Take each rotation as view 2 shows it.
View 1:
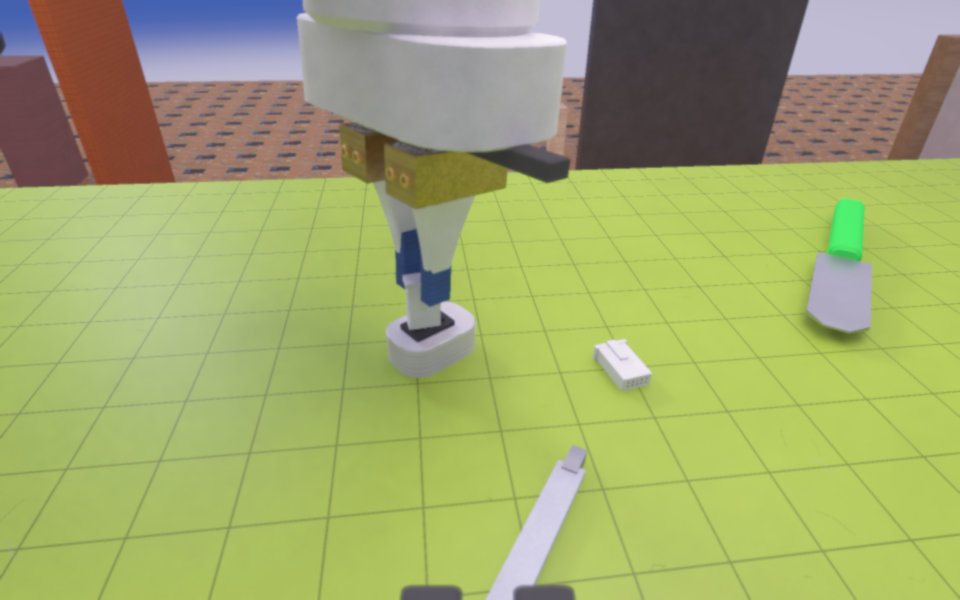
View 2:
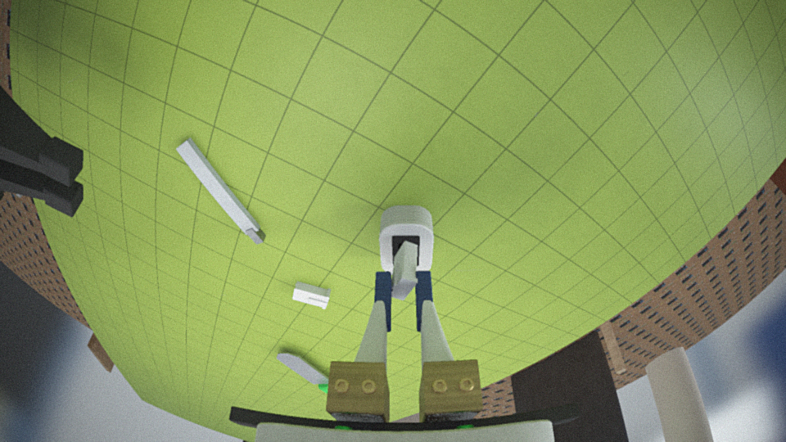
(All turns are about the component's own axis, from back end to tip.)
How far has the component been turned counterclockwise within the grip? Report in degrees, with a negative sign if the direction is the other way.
-24

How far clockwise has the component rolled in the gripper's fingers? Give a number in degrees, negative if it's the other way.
24
